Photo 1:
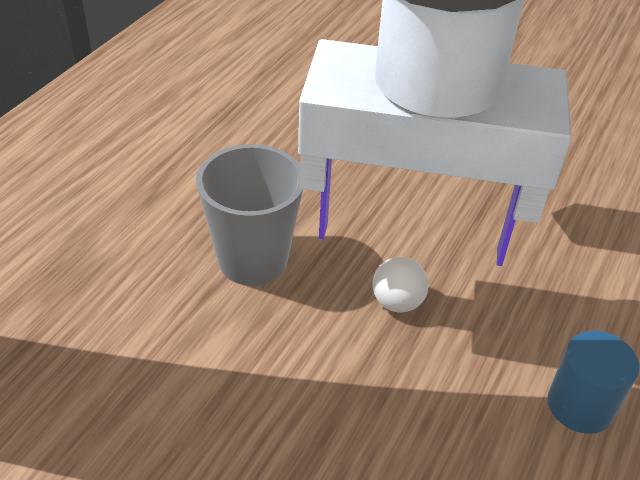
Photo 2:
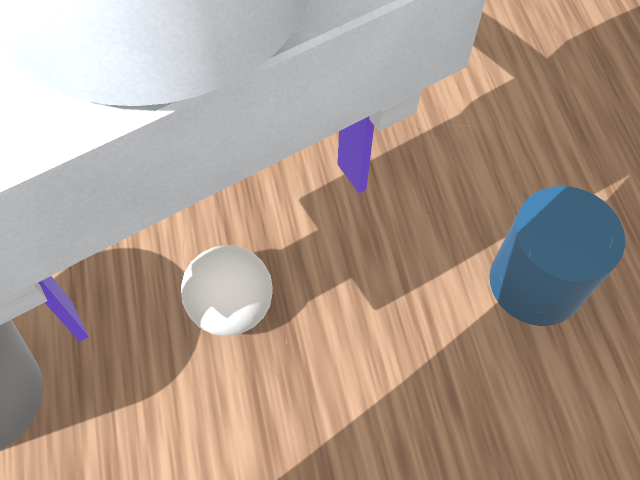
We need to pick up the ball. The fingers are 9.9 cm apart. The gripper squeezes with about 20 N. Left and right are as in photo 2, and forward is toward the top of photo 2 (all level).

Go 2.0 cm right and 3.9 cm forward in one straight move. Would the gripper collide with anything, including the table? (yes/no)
no
